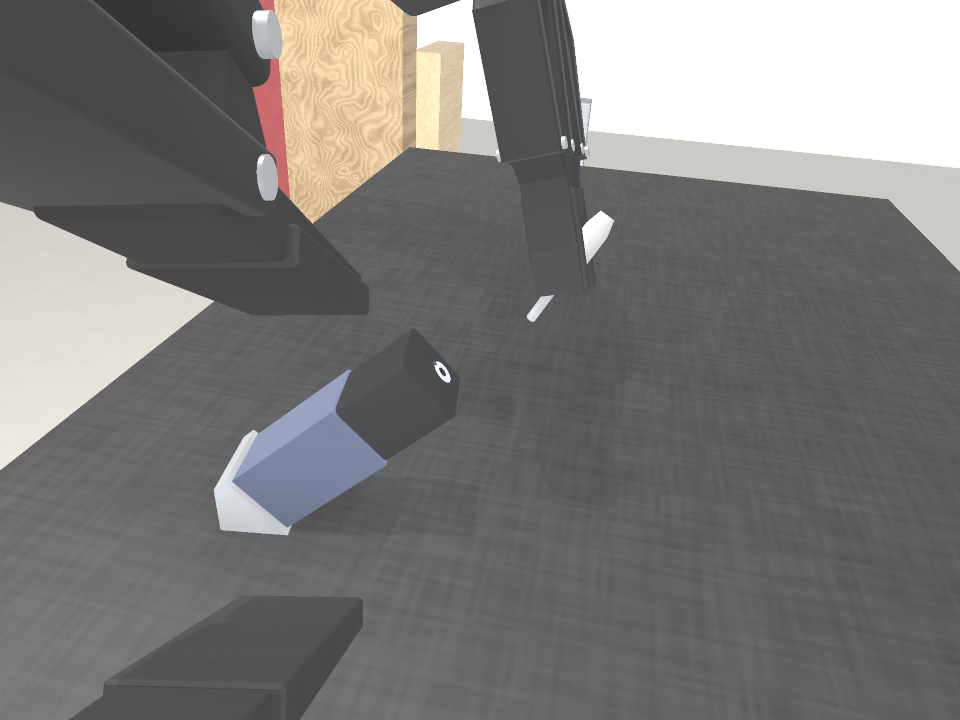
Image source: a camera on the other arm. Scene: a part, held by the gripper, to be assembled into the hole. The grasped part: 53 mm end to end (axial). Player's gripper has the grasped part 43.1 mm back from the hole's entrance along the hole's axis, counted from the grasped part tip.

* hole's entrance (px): [442, 371]
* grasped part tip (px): [529, 319]
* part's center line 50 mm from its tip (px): [603, 221]
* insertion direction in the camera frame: [-0.78, 0.52, 0.34]
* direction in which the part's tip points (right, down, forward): [-0.57, 0.77, 0.28]
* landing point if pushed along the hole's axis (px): [450, 372]
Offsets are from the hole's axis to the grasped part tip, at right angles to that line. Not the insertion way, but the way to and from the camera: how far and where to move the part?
7.2 mm closer to the camera
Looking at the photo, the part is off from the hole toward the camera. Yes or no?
No
